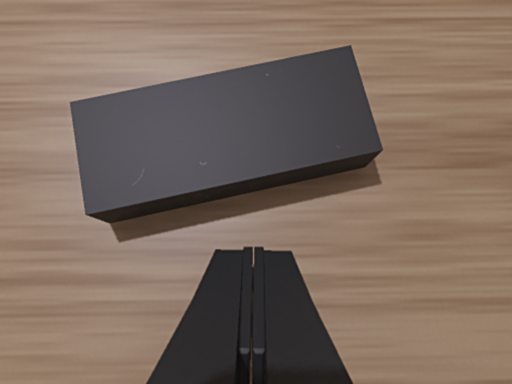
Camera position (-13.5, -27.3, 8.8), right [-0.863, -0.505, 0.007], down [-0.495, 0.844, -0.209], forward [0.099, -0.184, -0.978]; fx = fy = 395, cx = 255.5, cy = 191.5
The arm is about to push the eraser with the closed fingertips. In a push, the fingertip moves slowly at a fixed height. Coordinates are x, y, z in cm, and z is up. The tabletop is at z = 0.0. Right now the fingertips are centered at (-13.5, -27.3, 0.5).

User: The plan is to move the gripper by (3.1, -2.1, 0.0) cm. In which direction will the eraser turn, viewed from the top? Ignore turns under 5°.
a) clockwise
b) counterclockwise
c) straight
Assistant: a
